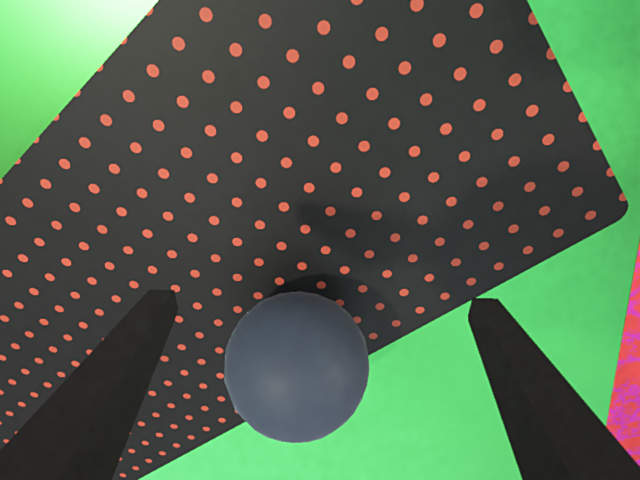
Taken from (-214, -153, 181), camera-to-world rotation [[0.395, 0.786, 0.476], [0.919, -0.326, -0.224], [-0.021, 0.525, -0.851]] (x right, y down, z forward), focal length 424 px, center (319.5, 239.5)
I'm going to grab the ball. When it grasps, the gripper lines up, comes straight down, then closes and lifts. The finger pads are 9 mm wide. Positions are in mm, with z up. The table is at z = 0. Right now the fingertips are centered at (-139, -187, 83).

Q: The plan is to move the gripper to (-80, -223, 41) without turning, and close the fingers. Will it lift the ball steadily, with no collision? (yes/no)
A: yes

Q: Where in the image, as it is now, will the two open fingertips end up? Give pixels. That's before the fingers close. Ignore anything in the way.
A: (208, 354) and (396, 359)

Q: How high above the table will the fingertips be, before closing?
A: 41 mm
